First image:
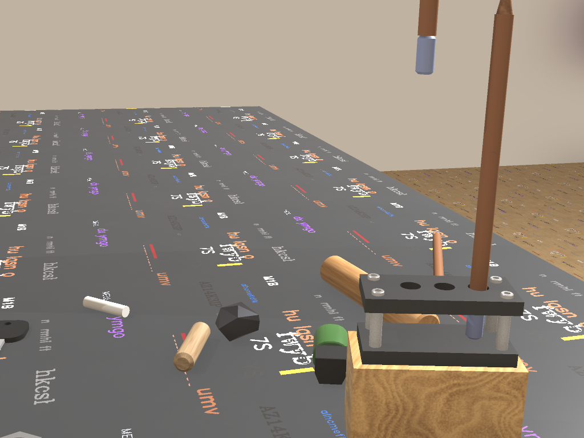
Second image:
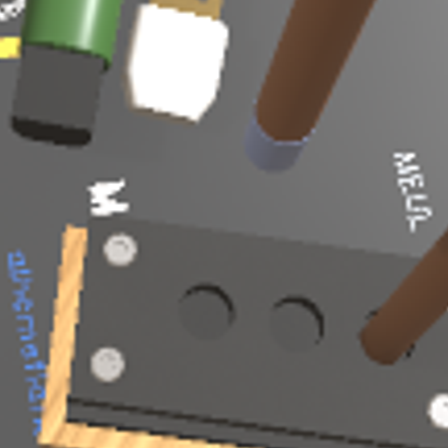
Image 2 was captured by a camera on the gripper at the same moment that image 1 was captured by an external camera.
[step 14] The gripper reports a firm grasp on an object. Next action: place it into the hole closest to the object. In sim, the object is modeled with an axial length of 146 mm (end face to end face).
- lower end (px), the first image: [424, 74]
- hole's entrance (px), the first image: [410, 285]
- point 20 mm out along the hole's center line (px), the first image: [413, 239]
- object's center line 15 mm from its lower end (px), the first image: [427, 34]
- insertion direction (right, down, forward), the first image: [-0.02, 0.96, 0.28]
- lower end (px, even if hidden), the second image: [272, 145]
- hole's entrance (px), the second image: [206, 312]
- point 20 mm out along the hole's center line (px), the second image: [217, 287]
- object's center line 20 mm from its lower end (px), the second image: [292, 98]
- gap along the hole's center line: 87 mm
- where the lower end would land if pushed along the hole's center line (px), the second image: [211, 287]
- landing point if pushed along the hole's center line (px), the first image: [410, 282]

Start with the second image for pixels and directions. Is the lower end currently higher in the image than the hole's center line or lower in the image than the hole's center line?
higher

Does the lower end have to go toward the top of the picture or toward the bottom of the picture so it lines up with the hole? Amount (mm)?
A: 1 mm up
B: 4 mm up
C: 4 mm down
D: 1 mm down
C

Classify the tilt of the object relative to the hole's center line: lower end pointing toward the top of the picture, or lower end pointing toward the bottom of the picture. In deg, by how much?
0 degrees

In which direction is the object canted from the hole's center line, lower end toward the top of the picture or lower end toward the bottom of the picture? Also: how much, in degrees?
0 degrees

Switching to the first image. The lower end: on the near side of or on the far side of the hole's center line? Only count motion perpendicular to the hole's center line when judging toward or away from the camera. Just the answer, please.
far side

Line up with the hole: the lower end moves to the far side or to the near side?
near side
